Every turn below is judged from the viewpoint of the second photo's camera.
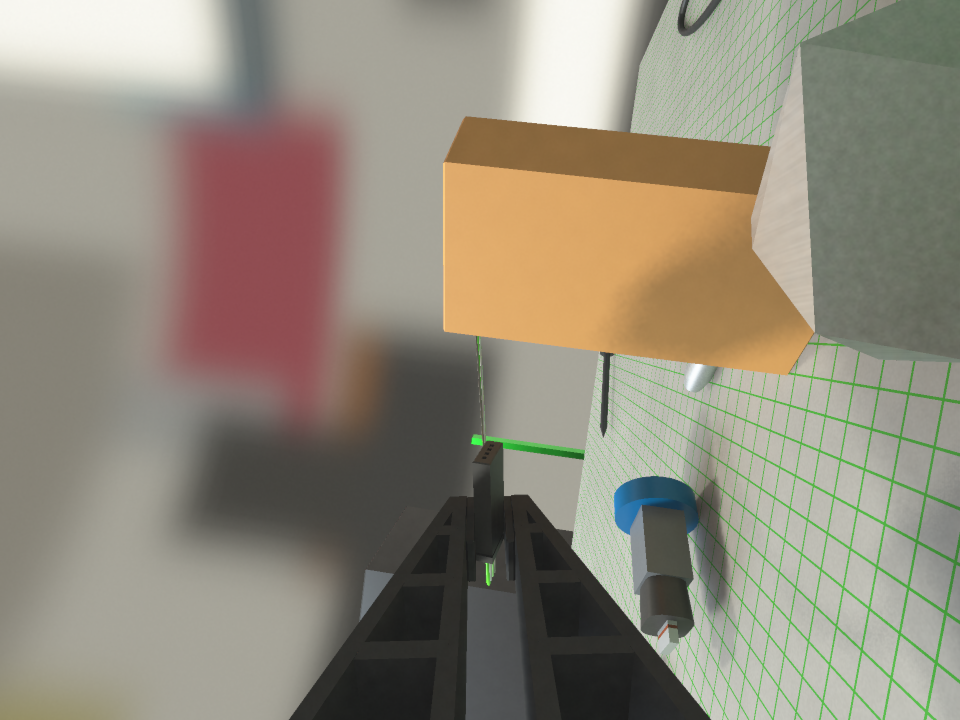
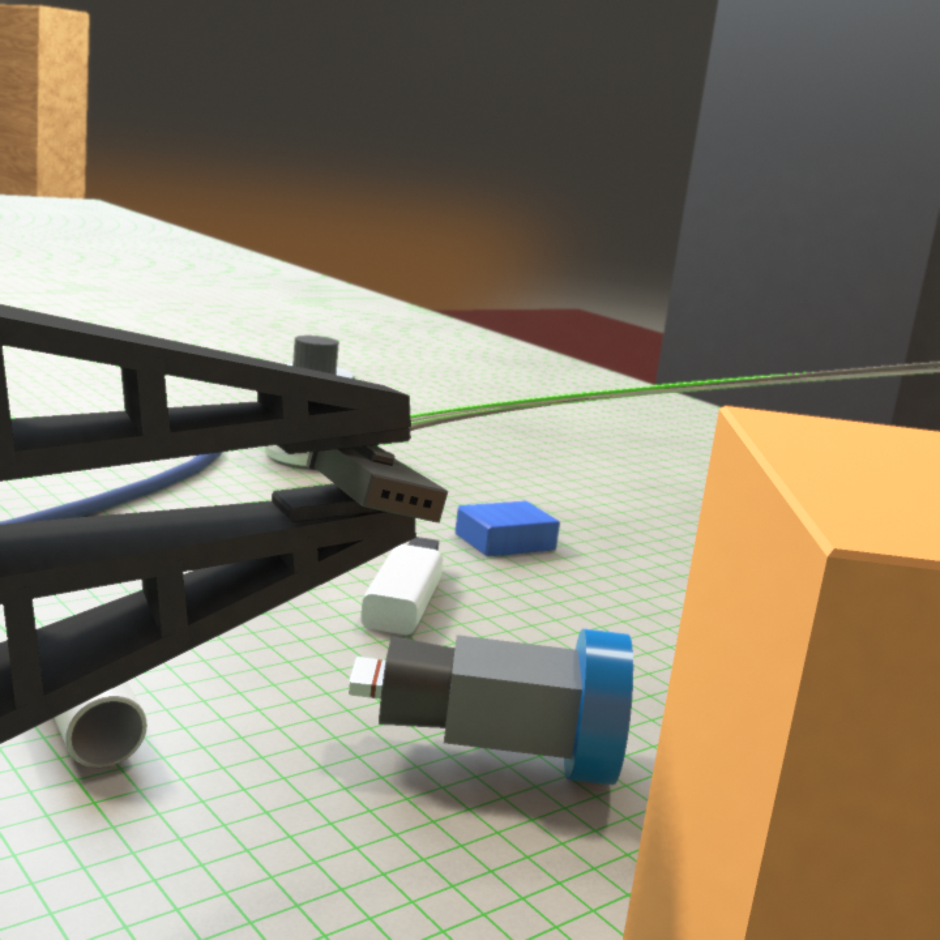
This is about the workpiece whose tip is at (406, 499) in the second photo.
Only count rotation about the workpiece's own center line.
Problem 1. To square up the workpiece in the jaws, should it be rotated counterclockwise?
Yes
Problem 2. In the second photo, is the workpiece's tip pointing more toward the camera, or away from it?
Toward
